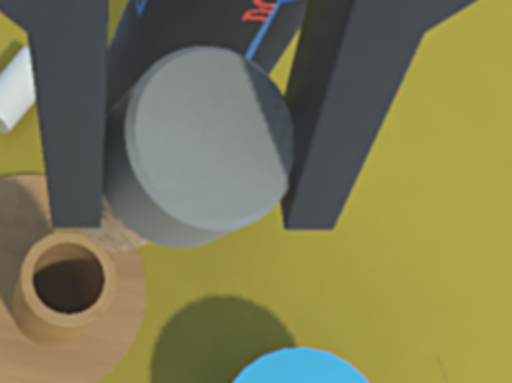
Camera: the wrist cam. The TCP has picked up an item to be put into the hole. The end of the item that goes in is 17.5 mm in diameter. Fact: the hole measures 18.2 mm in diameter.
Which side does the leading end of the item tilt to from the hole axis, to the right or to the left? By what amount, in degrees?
left, 9°
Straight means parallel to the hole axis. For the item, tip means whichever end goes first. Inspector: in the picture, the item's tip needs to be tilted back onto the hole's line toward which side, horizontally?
Right
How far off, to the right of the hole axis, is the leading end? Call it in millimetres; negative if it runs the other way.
1.6
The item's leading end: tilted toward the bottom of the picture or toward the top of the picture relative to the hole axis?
up
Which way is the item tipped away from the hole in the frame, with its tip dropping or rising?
rising
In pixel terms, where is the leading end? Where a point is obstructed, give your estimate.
(118, 206)
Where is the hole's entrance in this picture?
(68, 278)
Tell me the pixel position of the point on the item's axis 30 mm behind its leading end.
(186, 157)
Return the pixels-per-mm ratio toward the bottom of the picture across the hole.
4.0
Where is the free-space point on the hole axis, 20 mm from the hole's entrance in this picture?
(78, 261)
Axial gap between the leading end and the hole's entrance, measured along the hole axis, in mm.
Unclear when looking along the axis: about 60 to 82 mm. A side view would help.
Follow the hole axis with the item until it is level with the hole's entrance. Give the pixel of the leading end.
(74, 276)
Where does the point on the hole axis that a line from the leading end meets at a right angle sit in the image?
(109, 209)
